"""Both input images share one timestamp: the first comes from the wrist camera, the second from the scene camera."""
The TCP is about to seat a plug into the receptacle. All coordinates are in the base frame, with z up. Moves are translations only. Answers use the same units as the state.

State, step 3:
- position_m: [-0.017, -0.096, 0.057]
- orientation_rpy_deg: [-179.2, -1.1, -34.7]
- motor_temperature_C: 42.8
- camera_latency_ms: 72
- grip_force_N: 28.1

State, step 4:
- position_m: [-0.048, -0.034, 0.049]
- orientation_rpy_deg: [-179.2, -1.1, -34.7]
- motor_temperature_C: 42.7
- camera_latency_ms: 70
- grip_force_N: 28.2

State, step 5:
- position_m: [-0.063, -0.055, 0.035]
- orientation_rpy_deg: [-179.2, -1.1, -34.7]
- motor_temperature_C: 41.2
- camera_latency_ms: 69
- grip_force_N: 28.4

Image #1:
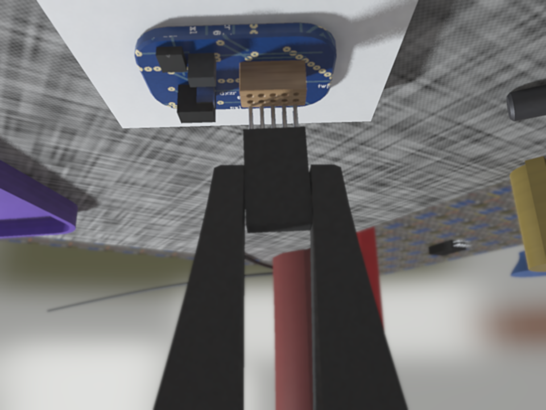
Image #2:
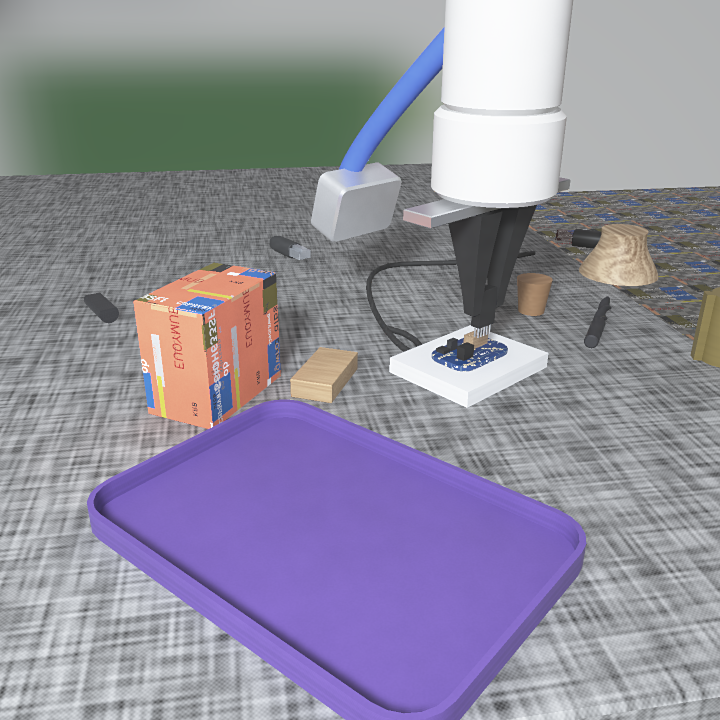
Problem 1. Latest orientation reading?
[-179.2, -1.1, -34.7]
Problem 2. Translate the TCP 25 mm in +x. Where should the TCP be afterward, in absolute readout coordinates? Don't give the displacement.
[-0.038, -0.055, 0.035]
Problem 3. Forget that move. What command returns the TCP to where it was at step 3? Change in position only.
[0.046, -0.041, 0.022]
